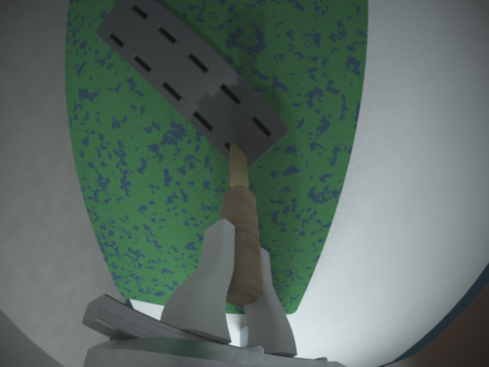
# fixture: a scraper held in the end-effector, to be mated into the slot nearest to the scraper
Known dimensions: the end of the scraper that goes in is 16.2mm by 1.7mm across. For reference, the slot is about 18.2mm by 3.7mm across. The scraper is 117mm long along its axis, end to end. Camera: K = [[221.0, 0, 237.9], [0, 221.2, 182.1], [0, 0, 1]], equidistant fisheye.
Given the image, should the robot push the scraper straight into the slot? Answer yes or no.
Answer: No. Tilt the scraper's back end 2° left and 8° closer to the camera, pivoting on its tip. Twist it 3° counterclockwise, as seen from its back end. Shift the scraper 3.2 mm left and 3.8 mm farther from the camera. Then guide it straight in.
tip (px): (238, 148)
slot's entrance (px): (234, 152)
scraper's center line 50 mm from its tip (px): (238, 186)
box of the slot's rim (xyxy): [224, 142, 244, 161]
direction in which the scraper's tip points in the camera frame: [0.00, -0.56, 0.83]
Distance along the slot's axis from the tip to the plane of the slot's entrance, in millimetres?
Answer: Can't tell exactly at this size: about 0 to 7 mm. A closer look would settle it.
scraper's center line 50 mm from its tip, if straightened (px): (236, 174)
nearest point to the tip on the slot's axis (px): (234, 152)
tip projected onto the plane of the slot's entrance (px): (238, 147)
